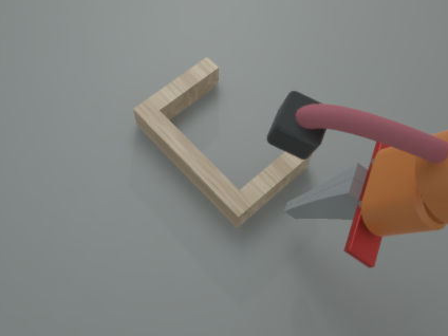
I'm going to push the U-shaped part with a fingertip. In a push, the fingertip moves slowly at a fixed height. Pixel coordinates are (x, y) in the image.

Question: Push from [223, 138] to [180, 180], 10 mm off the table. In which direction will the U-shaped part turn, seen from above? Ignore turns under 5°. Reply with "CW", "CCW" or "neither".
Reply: neither
